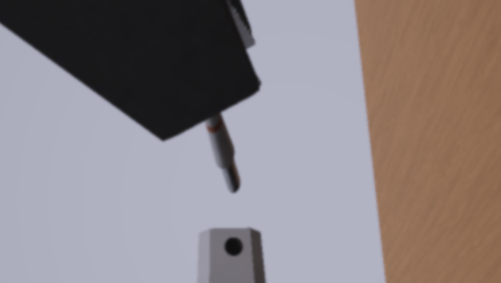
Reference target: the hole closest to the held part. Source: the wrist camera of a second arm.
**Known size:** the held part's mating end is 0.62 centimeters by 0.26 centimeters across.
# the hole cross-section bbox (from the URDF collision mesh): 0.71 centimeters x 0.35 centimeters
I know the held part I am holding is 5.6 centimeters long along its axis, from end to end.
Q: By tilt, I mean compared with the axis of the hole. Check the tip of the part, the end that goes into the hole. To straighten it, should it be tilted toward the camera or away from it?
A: Toward the camera
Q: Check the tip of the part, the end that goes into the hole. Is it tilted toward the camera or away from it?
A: Away from it
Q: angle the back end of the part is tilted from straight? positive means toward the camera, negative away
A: +11°
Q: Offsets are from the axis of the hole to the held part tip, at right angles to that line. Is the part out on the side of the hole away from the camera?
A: Yes
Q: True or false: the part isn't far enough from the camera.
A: False
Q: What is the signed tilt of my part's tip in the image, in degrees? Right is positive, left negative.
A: 14°
